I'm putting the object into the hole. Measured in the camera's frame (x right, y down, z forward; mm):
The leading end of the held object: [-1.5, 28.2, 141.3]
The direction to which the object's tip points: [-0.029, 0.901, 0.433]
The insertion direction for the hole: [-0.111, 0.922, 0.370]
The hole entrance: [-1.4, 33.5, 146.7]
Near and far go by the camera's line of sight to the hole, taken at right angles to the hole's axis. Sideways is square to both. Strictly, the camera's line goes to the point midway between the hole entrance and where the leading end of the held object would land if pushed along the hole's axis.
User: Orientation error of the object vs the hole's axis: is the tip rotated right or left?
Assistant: Right
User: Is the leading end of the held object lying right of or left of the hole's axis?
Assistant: Left
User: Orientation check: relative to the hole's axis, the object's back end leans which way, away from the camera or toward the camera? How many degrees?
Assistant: Toward, 4 deg
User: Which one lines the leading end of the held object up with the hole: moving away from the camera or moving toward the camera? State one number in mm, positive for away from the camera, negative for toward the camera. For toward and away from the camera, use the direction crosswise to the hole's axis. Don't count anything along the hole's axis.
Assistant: 3.0
